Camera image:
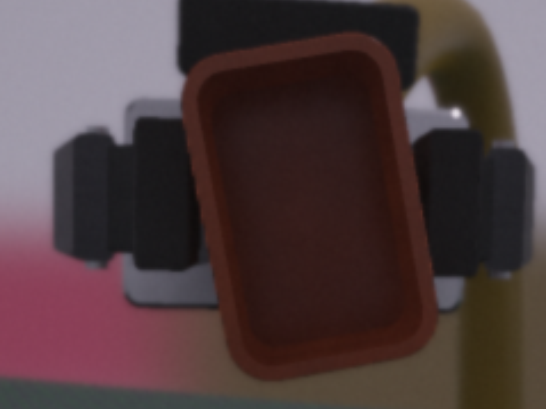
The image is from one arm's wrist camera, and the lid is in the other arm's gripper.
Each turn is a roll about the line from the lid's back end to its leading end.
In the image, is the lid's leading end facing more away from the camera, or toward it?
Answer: Toward
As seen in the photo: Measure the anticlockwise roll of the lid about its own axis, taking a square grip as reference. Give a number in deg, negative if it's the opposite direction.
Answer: 12
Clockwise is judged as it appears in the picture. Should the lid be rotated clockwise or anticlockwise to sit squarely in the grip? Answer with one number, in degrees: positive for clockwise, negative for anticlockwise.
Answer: 12
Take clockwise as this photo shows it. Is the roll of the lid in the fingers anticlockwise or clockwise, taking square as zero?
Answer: Anticlockwise
